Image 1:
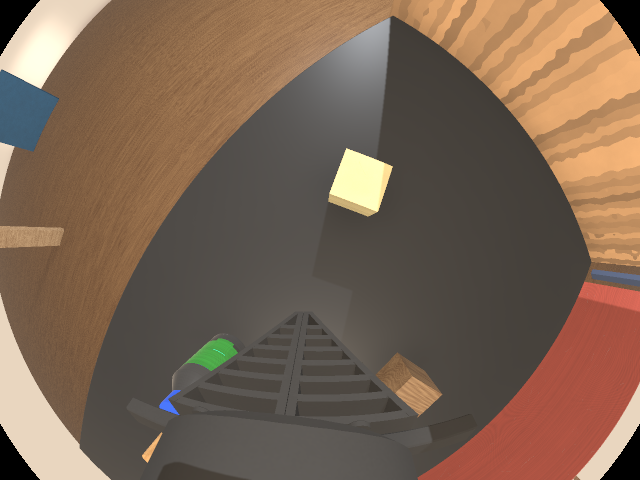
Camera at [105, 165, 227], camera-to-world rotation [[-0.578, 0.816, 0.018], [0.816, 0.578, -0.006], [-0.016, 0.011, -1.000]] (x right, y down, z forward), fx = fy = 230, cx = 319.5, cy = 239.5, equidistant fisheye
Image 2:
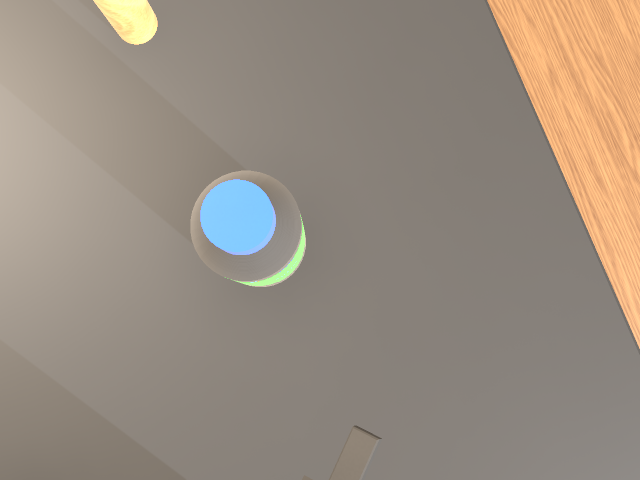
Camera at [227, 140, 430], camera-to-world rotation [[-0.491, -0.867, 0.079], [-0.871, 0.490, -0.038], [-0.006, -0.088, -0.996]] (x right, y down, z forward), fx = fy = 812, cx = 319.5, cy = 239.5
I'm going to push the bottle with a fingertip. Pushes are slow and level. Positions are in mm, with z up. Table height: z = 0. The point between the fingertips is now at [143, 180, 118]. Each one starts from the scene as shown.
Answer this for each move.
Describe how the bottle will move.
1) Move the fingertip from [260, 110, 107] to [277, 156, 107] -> It starts to tip over.
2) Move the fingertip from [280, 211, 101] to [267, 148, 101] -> It starts to tip over.
